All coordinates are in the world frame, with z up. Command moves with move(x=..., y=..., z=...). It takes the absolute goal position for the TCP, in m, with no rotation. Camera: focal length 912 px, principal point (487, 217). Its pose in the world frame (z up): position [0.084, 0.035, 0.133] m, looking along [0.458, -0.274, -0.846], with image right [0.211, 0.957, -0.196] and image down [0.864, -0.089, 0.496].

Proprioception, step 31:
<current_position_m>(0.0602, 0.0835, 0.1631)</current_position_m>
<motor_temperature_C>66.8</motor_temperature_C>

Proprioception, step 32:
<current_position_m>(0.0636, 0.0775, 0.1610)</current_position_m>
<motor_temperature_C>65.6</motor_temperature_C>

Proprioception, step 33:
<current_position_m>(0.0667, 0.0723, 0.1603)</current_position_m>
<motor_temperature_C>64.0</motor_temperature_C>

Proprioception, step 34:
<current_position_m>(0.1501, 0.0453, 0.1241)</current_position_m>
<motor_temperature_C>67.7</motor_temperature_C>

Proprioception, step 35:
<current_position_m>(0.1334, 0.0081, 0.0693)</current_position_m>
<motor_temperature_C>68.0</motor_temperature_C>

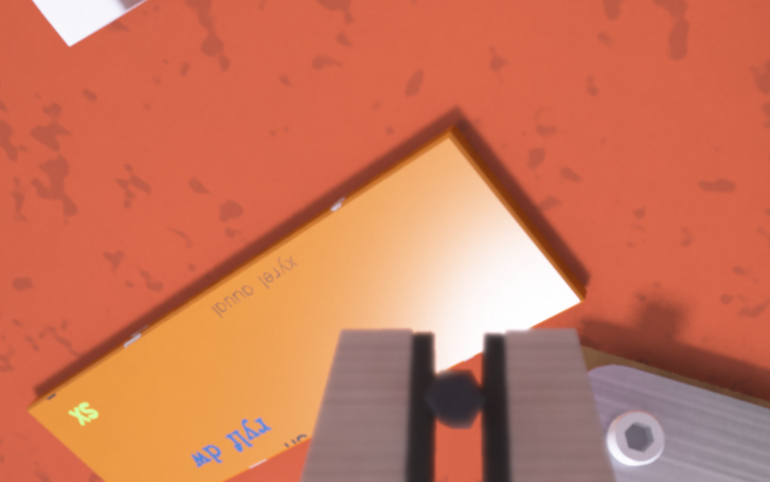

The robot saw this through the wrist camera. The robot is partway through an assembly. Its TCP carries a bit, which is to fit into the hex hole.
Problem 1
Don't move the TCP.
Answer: move(x=0.1334, y=0.0081, z=0.0693)

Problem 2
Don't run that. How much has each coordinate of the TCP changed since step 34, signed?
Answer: (-0.0167, -0.0372, -0.0548)
